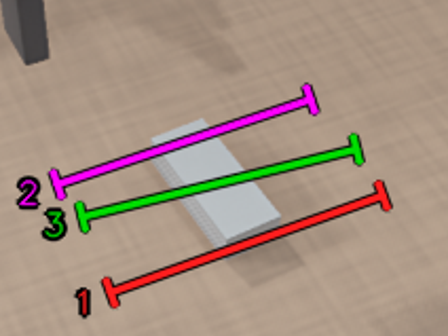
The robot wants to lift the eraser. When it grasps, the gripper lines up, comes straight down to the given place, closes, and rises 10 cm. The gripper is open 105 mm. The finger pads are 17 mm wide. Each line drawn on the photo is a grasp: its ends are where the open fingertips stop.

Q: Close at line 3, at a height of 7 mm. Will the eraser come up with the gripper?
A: Yes.
